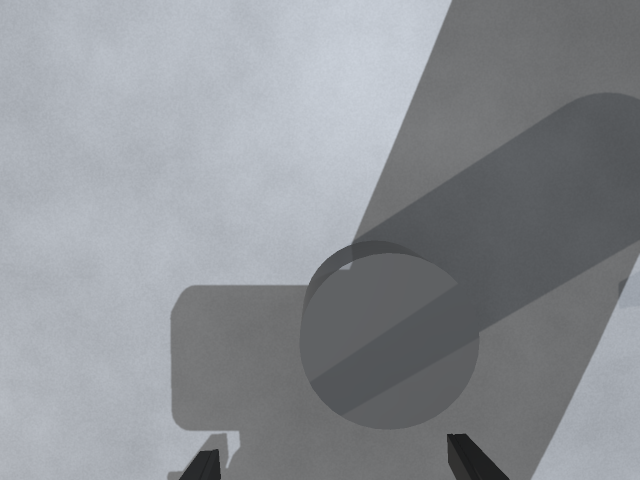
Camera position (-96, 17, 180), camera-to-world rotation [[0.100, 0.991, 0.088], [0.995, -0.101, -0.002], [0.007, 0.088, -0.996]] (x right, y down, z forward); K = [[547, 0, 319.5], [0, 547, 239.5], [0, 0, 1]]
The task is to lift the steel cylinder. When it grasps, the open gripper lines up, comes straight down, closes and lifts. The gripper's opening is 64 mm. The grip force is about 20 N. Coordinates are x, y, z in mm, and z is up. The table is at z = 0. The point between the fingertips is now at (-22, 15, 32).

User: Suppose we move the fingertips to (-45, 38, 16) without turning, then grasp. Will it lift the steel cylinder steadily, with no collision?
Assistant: Yes.

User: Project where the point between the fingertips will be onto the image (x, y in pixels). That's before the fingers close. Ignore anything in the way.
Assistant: (399, 350)

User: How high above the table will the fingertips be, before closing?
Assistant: 16 mm
